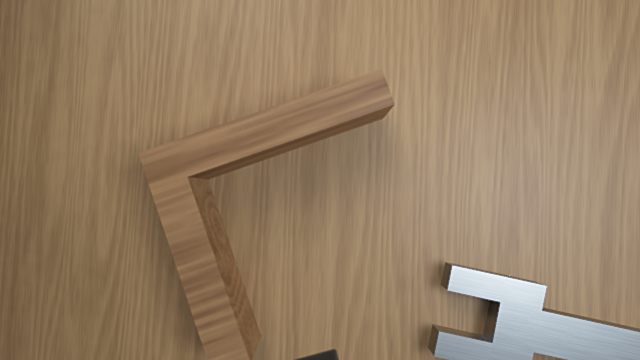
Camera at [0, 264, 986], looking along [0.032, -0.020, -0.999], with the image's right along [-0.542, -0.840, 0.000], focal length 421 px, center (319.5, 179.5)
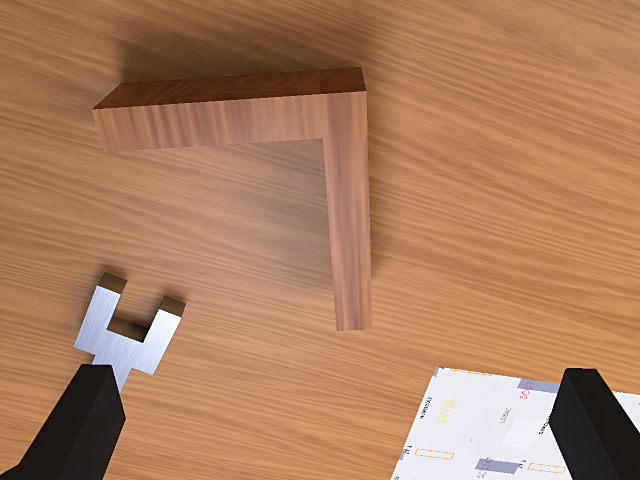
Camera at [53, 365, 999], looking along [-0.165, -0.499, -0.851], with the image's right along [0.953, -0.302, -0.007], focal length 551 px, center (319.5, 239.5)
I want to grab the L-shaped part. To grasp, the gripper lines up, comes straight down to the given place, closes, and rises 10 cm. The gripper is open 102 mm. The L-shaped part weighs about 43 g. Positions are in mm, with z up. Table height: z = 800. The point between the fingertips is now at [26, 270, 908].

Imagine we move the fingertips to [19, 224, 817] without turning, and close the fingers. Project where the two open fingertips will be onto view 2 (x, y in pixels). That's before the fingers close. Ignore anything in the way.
[226, 304] and [470, 305]

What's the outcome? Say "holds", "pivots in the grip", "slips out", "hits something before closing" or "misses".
holds
